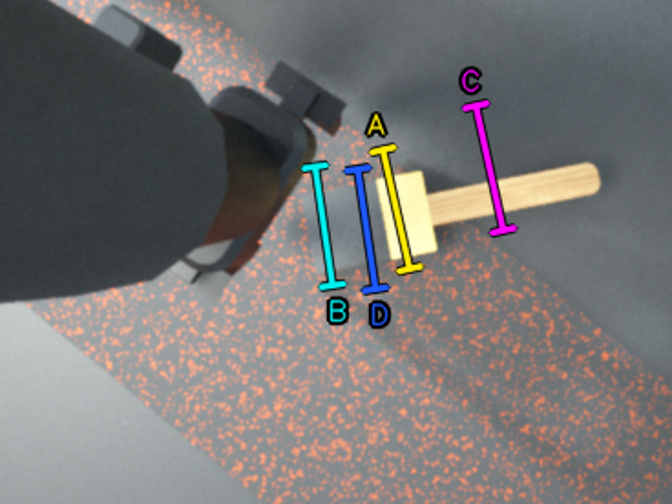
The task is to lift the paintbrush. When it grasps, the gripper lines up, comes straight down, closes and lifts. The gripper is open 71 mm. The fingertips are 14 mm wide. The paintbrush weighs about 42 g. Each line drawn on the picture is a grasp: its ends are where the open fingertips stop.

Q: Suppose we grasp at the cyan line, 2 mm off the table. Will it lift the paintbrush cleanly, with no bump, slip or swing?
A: Yes.
